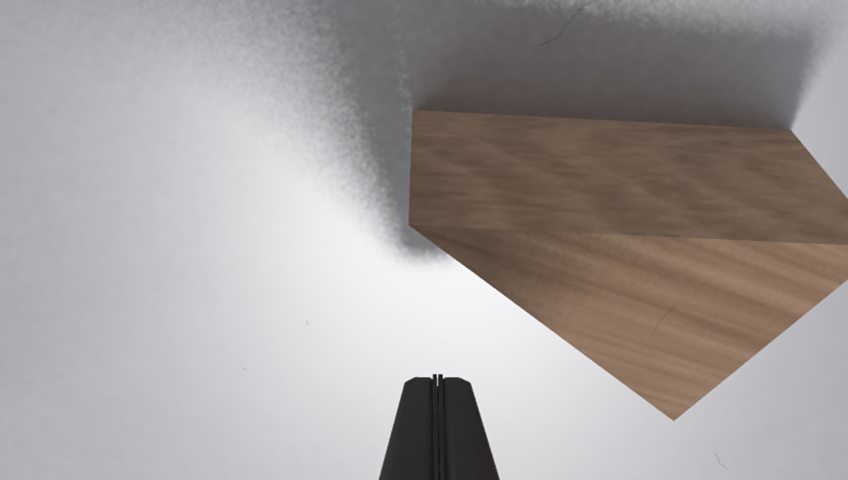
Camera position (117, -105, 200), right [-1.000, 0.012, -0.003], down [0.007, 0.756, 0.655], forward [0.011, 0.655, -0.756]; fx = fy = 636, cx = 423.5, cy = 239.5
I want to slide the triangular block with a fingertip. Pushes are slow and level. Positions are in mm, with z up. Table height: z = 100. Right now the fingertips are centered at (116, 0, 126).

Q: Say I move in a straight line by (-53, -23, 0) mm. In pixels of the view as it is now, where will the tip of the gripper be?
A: (744, 309)

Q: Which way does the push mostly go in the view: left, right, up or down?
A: right

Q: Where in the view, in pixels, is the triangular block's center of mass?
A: (635, 243)

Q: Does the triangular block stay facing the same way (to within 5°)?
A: No

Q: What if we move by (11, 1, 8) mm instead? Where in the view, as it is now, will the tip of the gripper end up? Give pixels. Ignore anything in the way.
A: (378, 429)

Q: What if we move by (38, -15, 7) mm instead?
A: (219, 377)

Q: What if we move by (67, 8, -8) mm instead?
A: (126, 382)

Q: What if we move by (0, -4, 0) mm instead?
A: (437, 377)

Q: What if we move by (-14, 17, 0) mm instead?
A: (501, 437)
